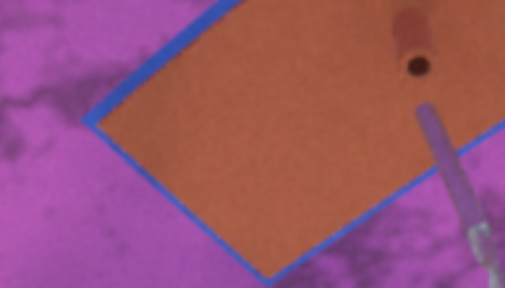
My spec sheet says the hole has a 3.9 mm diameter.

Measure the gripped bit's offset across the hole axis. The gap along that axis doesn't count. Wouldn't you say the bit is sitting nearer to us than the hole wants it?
No

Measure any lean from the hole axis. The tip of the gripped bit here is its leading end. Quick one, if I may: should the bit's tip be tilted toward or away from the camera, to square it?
Away

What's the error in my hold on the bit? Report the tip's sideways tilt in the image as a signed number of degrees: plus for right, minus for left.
-8.4°

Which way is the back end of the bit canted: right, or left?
It's canted right.

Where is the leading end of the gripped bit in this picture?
[424, 109]

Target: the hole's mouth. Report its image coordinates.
[419, 67]

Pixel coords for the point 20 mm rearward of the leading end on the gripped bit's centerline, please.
[461, 193]

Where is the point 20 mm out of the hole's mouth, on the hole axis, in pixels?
[430, 124]

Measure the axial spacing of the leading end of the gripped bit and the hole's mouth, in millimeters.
9

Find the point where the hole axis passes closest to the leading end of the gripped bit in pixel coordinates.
[423, 90]

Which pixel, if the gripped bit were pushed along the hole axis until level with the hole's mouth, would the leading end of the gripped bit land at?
[419, 86]
